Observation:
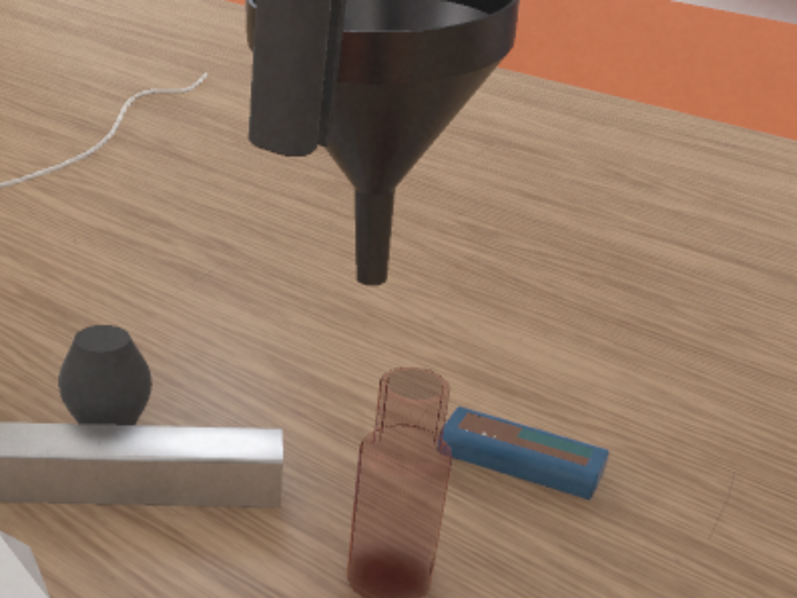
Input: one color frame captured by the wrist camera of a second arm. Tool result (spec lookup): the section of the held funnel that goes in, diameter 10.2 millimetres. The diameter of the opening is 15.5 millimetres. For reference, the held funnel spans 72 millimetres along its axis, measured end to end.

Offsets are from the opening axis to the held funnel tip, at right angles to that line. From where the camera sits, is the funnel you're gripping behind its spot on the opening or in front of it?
Behind

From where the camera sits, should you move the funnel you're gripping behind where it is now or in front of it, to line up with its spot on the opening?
In front

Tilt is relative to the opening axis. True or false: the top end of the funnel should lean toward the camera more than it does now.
False

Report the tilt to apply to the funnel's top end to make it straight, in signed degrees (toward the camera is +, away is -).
-4.7°

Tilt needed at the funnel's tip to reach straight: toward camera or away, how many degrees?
Toward, 4.7°

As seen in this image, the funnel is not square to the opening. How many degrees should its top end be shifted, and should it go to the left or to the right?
3.1 degrees, to the right

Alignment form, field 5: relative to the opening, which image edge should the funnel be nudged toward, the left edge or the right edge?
Right edge

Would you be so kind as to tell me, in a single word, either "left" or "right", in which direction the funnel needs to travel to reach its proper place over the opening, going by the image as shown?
right
